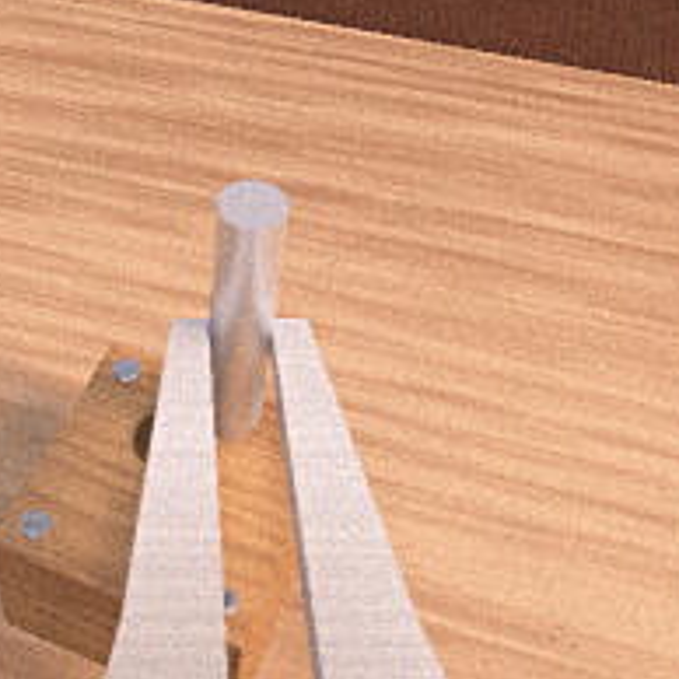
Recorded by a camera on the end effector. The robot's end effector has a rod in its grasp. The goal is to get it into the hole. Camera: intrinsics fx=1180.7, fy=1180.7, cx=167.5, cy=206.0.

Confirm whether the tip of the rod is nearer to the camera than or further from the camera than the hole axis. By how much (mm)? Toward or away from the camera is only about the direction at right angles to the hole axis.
Nearer, 2.1 mm
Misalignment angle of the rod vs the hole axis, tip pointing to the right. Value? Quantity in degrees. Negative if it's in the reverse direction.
-1
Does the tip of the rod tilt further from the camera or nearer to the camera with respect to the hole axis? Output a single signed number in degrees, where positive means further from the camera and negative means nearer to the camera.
1
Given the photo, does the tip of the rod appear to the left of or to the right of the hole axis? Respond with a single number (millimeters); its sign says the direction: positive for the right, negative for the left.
10.4
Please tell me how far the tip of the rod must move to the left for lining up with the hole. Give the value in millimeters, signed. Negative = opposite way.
10.4
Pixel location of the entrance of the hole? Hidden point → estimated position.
(169, 434)
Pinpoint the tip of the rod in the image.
(229, 430)
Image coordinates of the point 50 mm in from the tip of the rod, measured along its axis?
(250, 226)
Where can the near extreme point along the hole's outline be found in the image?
(168, 465)
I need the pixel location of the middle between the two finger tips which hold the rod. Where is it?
(238, 329)
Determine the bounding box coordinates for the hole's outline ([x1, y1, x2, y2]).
[133, 404, 206, 465]
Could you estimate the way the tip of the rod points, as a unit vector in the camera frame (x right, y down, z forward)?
[-0.02, 0.71, 0.71]
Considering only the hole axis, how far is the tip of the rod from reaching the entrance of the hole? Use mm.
4.6 mm
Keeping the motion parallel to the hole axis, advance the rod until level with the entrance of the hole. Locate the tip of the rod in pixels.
(229, 446)
